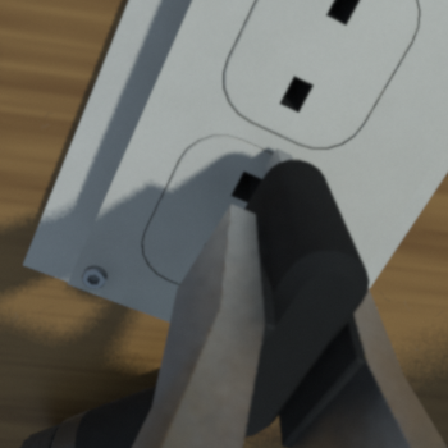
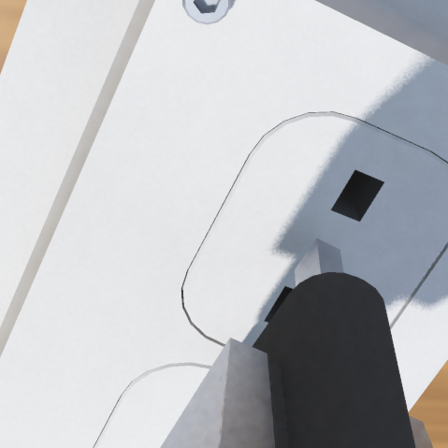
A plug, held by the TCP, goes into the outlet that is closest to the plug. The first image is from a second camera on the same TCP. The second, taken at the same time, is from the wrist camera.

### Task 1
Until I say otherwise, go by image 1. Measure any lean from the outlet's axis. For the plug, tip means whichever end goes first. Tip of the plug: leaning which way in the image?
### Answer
Left
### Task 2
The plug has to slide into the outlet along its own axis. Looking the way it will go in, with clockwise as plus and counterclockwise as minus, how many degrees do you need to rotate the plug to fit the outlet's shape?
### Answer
-3°
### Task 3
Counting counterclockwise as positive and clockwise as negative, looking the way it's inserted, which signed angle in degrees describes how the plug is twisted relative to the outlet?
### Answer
-3°
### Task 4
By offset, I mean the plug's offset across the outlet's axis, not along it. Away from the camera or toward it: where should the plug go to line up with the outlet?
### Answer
Away from it
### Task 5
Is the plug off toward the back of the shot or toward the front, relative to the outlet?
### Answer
Toward the front
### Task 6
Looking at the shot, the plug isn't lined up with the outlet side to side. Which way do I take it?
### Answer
Left
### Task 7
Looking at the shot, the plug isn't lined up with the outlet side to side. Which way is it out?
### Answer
Right
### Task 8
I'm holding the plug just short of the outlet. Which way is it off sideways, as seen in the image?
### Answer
Right.
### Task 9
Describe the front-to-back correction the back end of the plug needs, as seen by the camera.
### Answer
Leaning toward the camera
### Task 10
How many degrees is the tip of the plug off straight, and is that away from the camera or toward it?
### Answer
2°, toward the camera
